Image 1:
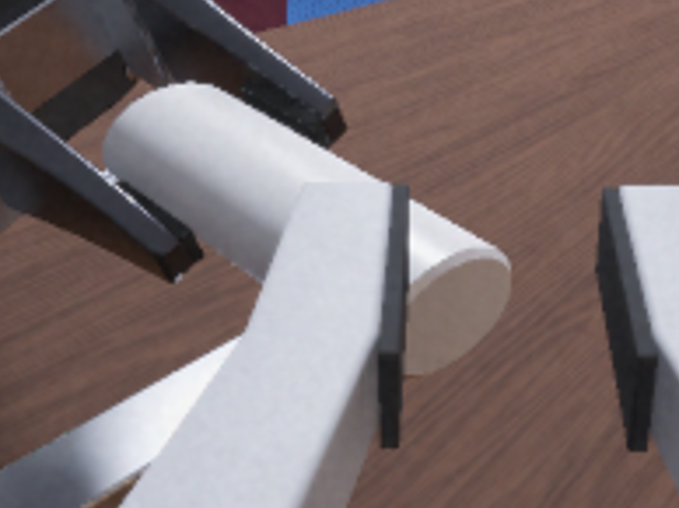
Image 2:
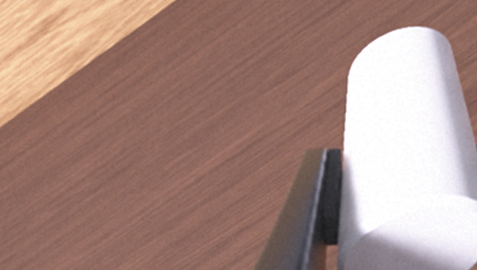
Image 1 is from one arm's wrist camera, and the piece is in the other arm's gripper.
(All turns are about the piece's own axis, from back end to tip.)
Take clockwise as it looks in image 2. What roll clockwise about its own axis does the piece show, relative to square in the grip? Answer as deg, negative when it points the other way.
-30
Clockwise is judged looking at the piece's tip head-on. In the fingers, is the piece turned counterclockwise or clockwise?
Clockwise
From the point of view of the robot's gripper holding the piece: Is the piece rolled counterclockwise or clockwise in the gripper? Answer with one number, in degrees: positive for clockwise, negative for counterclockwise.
-30
